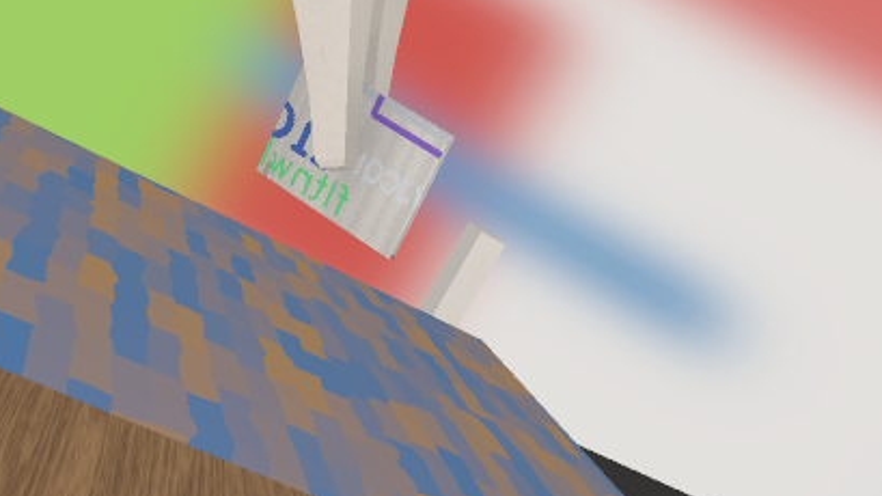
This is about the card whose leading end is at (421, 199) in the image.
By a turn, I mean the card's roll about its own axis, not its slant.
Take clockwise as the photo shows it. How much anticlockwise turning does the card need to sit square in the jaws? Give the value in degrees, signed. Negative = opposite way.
-9
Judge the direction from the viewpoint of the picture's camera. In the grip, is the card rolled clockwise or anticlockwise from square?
anticlockwise
